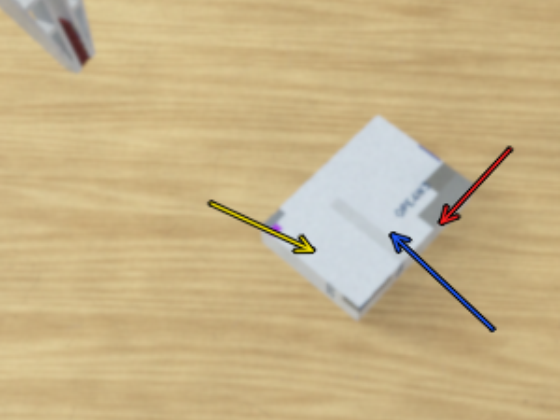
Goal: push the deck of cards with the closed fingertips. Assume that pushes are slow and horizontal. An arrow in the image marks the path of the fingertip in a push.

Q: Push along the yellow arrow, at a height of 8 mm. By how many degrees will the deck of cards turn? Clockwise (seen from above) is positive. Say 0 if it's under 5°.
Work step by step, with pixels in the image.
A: The push goes from (210, 203) to (311, 250).
In the image, it goes mostly right.
The center of mass is at (368, 213).
The push's line passes below the center of mass.
Pushing right, below the center of mass, turns it counterclockwise.
Answer: -22
